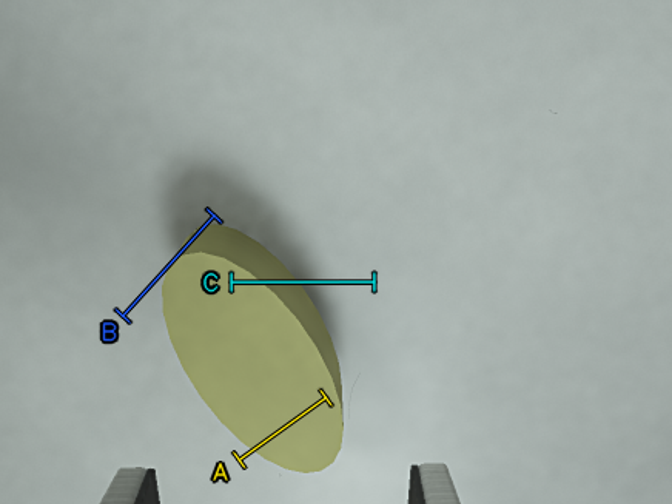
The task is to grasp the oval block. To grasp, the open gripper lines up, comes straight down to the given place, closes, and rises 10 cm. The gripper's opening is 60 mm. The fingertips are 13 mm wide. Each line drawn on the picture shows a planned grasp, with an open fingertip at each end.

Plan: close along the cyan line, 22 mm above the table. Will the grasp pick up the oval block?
No
